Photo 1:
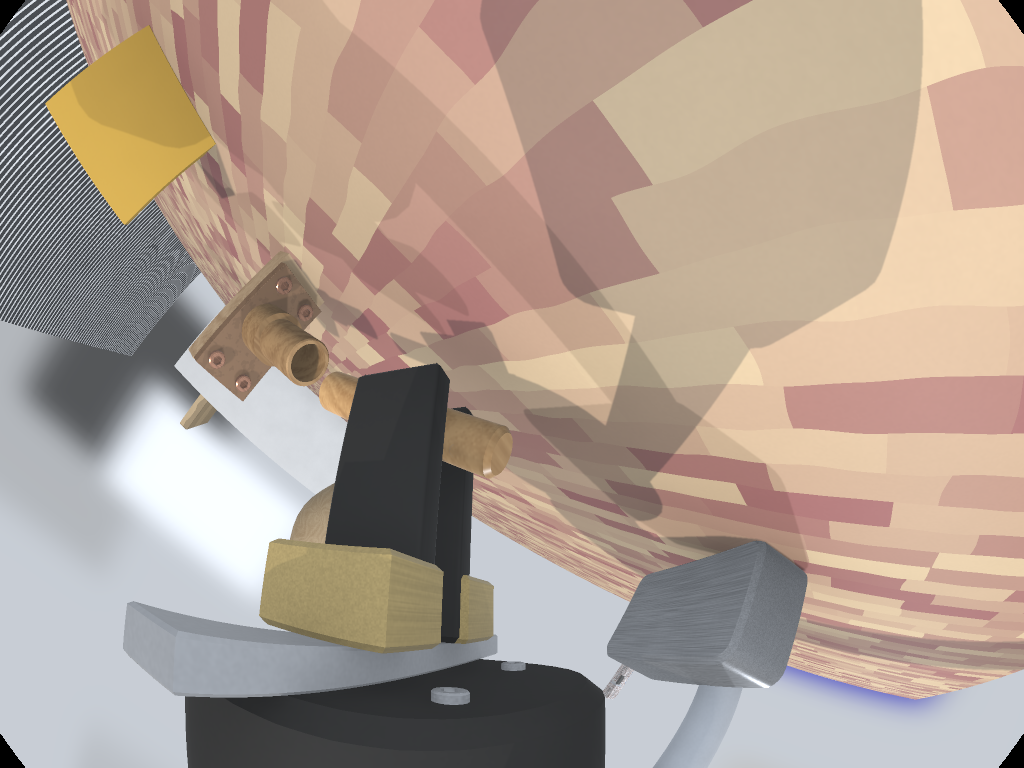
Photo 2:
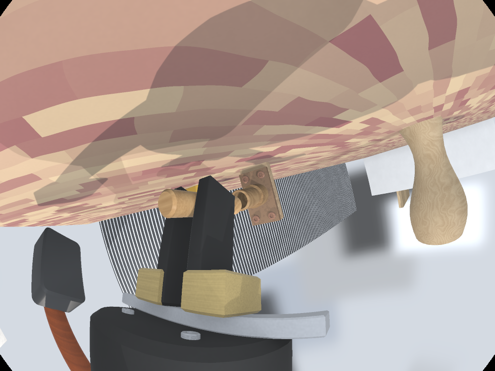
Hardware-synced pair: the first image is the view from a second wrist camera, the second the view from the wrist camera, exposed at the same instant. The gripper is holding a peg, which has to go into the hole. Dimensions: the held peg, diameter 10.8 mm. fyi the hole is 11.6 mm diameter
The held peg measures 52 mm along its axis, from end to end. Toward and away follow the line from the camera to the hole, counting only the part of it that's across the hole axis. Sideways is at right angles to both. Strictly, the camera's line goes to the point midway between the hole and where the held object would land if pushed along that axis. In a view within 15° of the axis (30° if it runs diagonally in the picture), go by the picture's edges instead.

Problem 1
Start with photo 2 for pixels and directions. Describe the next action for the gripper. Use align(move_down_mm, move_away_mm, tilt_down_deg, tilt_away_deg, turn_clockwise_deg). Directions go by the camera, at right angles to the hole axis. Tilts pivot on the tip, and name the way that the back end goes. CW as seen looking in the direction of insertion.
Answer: align(-1.9, 2.6, 10, 0, 0)
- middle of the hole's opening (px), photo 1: [308, 363]
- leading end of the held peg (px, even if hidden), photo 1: [332, 390]
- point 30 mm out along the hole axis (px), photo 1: [366, 405]
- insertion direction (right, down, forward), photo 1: [-0.80, -0.37, 0.47]
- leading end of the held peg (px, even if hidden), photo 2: [234, 205]
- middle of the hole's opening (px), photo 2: [239, 200]
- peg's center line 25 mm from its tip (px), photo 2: [208, 204]
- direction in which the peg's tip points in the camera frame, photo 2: [0.43, 0.10, 0.90]
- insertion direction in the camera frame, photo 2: [0.38, -0.06, 0.92]
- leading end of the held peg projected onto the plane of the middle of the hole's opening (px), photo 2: [243, 202]
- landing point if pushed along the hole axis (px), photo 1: [310, 372]
